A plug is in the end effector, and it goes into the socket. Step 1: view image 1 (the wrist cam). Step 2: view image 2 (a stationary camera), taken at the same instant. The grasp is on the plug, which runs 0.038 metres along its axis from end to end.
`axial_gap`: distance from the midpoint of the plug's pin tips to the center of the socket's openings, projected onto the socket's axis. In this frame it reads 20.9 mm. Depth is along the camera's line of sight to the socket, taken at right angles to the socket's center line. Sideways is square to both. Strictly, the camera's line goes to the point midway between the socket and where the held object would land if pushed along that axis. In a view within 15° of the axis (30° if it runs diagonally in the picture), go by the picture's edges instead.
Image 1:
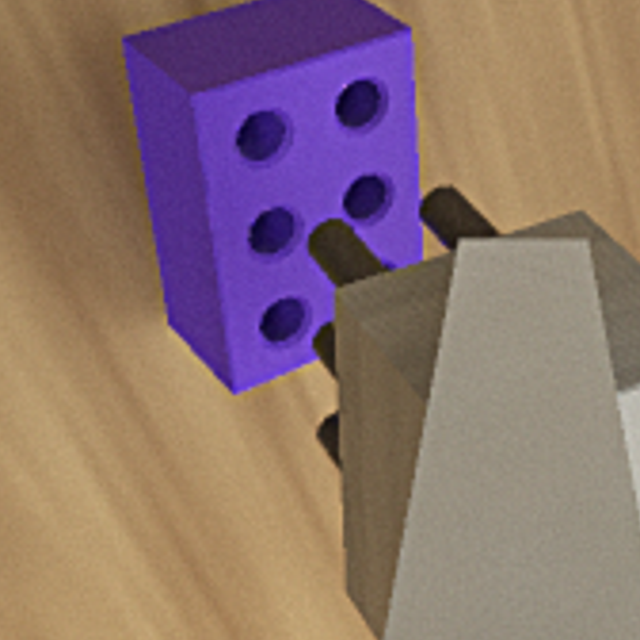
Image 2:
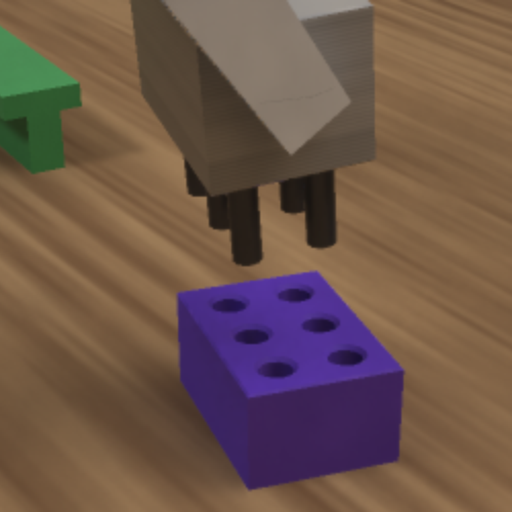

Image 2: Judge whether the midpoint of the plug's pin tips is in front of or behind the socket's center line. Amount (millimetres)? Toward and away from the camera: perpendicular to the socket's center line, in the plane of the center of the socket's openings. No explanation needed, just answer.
1.7 mm in front
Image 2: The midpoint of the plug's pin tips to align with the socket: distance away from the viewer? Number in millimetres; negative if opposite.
1.7
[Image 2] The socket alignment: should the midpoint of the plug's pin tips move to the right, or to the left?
right
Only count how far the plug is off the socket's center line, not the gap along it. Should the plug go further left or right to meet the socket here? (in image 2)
right
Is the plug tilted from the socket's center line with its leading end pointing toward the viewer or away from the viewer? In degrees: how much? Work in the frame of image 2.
5.2 deg away
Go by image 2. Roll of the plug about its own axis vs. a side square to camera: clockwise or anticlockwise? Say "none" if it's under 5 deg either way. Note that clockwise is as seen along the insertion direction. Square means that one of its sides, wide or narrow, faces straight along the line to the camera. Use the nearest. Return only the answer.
anticlockwise
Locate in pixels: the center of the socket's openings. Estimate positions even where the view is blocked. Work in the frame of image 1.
x=322, y=216
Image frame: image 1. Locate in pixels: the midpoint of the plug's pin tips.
x=387, y=319
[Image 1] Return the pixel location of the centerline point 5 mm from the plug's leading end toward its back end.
x=410, y=347
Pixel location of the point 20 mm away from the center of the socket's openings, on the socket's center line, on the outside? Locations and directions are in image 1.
x=419, y=298
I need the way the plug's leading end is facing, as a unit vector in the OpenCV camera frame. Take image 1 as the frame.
[-0.52, -0.50, 0.69]
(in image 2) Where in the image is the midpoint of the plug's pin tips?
x=259, y=214
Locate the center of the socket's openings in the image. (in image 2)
x=285, y=328
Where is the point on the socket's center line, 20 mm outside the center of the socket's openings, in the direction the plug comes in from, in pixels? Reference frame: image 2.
x=286, y=215
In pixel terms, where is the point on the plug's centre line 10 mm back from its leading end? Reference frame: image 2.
x=255, y=156
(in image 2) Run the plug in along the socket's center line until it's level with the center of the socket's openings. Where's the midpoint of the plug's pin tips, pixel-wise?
x=260, y=332
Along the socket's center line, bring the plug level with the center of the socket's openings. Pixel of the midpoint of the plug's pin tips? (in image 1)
x=286, y=231
